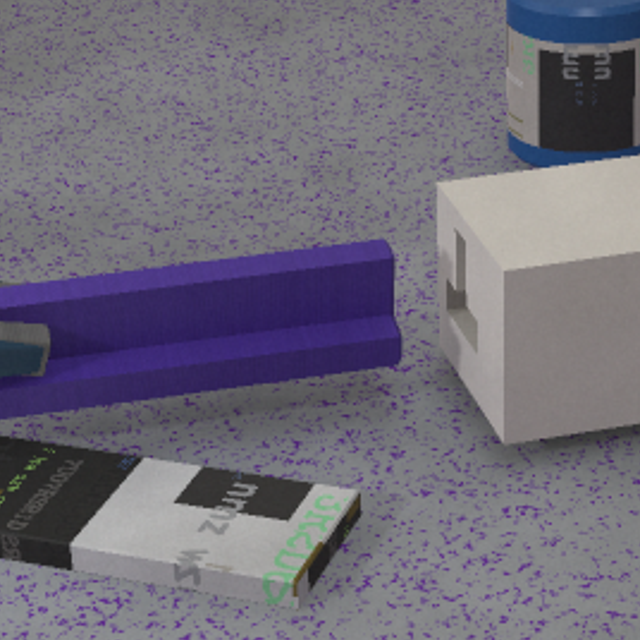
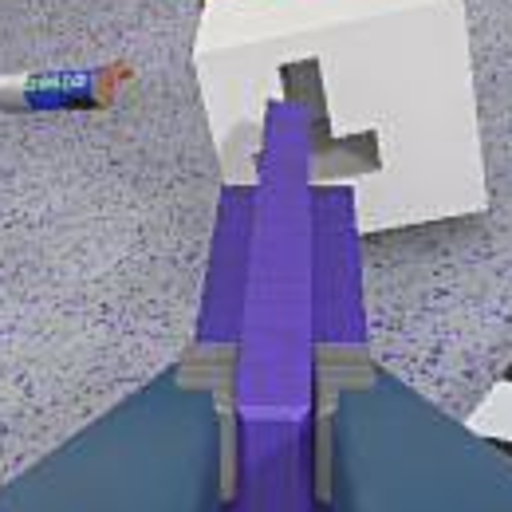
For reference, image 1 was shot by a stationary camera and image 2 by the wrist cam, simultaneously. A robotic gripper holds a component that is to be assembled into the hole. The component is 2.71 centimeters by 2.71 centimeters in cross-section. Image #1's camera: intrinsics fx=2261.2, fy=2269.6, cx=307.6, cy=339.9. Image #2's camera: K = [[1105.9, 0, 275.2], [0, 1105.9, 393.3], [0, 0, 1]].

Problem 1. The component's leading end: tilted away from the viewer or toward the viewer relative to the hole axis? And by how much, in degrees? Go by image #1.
1° toward

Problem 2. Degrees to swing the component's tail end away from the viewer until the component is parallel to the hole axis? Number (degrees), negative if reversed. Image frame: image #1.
-1

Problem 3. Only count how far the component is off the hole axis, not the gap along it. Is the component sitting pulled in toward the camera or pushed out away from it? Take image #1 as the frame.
Pushed out away from the camera, 6 mm.

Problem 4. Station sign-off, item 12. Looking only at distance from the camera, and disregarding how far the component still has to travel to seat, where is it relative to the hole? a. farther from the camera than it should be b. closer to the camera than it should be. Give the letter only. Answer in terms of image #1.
a

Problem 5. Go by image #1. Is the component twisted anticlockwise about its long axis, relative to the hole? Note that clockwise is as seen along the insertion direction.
No

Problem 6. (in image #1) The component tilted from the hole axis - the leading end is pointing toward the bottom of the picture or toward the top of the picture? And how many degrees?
1° down
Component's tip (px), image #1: (391, 290)
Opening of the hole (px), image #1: (461, 284)
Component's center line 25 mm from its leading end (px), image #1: (295, 303)
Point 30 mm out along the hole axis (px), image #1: (346, 300)
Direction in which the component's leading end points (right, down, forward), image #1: [0.98, -0.13, 0.17]
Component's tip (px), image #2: (287, 163)
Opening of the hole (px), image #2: (310, 123)
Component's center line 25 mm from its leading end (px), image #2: (285, 210)
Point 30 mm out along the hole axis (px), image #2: (314, 172)
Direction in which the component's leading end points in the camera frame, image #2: [0.02, -0.53, 0.85]
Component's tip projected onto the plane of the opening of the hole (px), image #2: (286, 136)
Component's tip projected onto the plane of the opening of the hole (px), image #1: (455, 281)
